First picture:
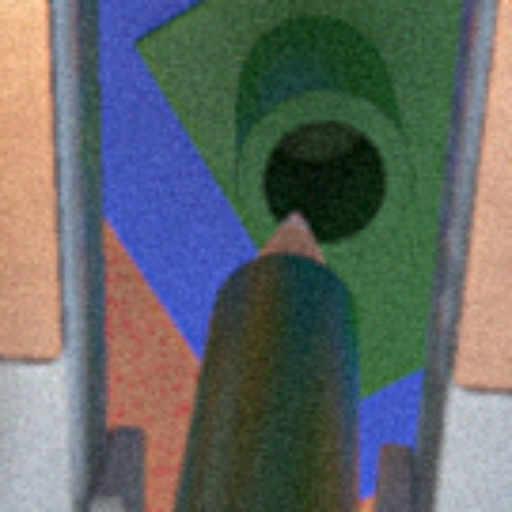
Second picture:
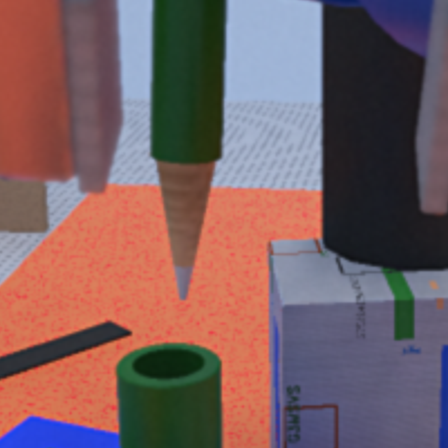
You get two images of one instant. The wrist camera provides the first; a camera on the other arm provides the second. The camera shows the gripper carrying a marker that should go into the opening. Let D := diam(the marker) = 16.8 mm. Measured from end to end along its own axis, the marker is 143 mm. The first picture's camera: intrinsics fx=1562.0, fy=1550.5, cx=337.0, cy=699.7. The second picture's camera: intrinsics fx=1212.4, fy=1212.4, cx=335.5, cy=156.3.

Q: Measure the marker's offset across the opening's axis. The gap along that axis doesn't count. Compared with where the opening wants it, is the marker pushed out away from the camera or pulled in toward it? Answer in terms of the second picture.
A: Pushed out
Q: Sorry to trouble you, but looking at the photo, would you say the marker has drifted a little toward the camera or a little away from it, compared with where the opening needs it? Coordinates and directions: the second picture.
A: away
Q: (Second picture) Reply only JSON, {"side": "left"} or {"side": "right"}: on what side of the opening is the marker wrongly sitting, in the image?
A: {"side": "right"}
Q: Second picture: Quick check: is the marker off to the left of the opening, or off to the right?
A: It's off to the right.
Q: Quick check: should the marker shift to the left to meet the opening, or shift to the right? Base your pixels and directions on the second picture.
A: It should shift to the left.
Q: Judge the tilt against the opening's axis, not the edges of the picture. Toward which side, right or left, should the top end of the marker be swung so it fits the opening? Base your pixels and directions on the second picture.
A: left
